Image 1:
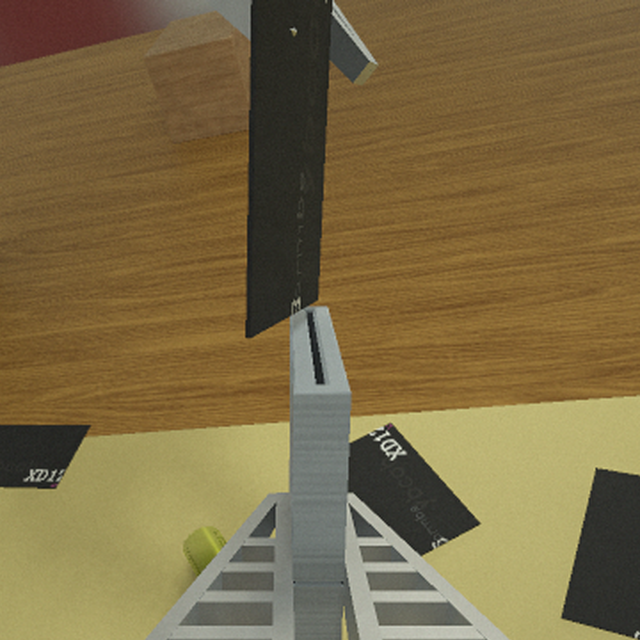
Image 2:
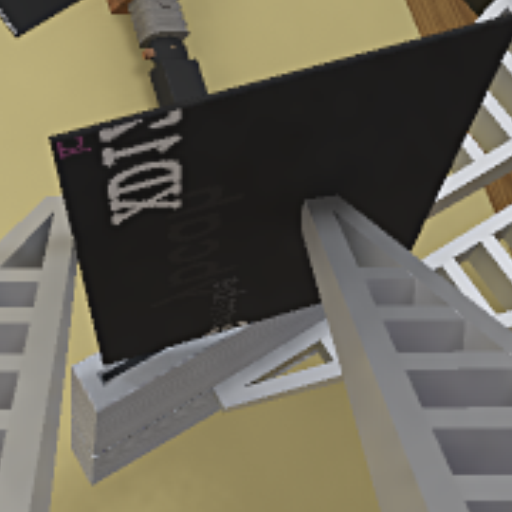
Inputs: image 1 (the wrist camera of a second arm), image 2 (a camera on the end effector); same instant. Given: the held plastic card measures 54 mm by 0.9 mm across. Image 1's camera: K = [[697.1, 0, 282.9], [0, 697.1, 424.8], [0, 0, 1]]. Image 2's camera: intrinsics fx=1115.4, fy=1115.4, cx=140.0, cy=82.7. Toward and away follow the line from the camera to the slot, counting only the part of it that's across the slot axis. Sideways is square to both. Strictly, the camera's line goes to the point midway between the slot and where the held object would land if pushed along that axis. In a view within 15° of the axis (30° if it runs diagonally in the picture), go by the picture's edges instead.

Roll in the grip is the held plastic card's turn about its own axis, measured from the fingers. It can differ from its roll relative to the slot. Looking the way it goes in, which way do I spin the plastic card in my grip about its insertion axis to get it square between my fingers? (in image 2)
Clockwise
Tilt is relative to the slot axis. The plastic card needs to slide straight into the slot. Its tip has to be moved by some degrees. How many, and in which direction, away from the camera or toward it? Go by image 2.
3 degrees, toward the camera.
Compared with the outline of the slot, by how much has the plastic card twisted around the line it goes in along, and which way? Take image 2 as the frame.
Clockwise, 14°.
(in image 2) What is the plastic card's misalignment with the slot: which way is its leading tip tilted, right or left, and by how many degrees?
Right, 4 degrees
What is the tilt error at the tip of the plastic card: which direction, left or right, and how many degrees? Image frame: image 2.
Right, 4°
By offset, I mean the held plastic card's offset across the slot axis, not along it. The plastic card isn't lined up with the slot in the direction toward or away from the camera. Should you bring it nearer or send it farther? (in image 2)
Farther
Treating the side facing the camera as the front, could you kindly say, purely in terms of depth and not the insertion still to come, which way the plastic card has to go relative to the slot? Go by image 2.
Toward the back
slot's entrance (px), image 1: x=314, y=339
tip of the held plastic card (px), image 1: x=288, y=316
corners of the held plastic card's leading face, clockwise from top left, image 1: x=248, y=337, x=313, y=301, x=317, y=301, x=253, y=337
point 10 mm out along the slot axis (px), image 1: x=315, y=289
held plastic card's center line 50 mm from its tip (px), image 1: x=298, y=31
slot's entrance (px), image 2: x=234, y=304
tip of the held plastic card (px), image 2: x=251, y=321
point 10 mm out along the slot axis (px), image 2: x=242, y=284
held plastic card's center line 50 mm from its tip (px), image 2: x=269, y=207
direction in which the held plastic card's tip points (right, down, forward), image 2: [0.04, 0.50, 0.87]
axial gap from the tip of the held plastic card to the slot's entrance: 4.6 mm
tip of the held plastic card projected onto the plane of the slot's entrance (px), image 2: x=247, y=329
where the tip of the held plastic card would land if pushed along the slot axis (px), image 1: x=288, y=339
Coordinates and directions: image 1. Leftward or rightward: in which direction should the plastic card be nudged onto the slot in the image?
Rightward
